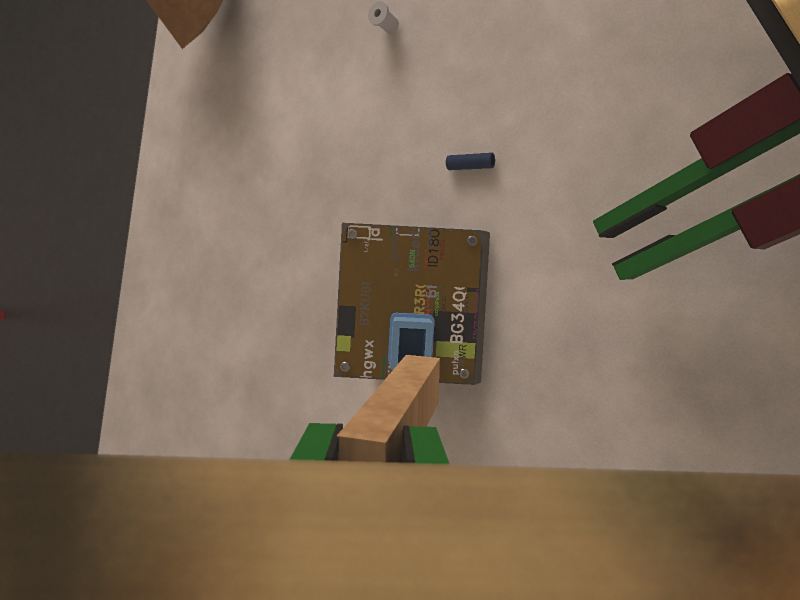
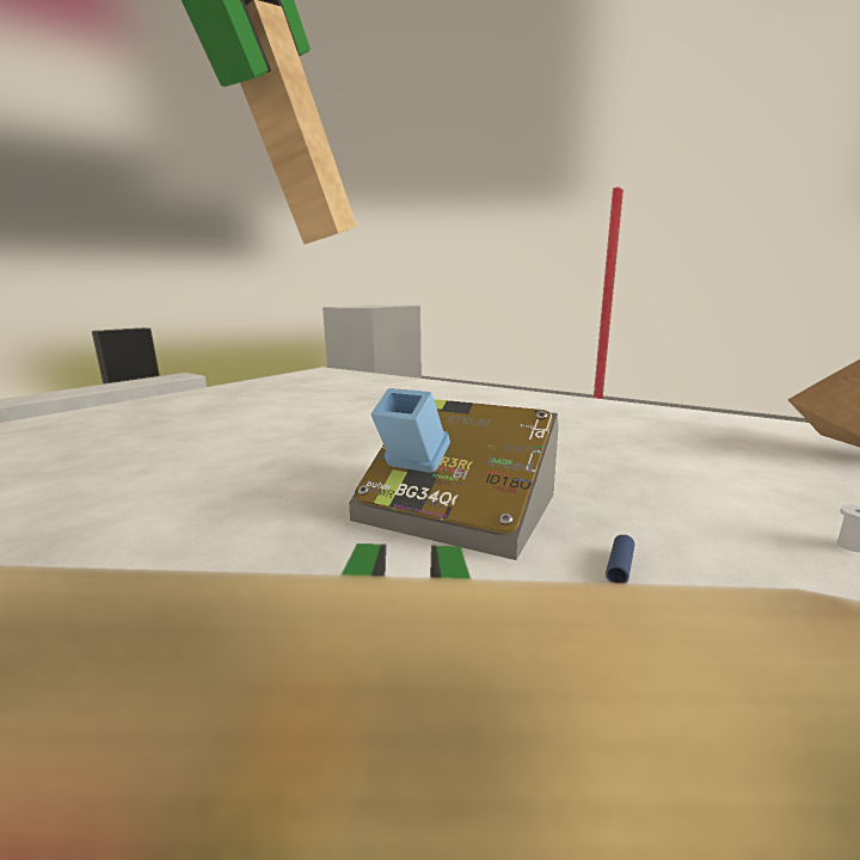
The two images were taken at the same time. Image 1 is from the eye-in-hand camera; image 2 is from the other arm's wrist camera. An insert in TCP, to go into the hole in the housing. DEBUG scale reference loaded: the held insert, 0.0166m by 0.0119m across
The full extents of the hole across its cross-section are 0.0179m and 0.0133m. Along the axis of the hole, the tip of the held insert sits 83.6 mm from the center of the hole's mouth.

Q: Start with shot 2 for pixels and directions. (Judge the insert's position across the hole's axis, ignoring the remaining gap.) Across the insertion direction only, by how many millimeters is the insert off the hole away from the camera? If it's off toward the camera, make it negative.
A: -1 mm
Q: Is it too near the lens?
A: Yes
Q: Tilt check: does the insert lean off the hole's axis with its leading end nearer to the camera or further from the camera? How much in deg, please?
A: 18° nearer
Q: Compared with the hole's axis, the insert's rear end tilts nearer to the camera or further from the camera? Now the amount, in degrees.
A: 18° further
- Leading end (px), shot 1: [422, 379]
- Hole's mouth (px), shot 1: [411, 346]
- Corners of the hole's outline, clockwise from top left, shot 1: [399, 327], [425, 329], [423, 364], [397, 363]
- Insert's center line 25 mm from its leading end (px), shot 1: [403, 407]
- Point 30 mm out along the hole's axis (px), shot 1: [412, 353]
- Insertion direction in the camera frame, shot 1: [0.01, -0.02, 1.00]
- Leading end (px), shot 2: [330, 235]
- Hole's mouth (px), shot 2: [401, 403]
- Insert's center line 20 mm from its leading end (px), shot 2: [308, 175]
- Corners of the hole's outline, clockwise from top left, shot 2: [391, 392], [422, 395], [411, 414], [379, 410]
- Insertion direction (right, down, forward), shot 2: [0.23, 0.70, 0.68]
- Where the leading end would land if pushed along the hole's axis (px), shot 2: [394, 406]
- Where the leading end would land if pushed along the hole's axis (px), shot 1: [417, 350]
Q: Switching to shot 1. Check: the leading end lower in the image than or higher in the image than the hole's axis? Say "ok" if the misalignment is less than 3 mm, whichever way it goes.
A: ok
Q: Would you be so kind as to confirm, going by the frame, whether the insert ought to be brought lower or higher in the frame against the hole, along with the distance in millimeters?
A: Higher, 2 mm
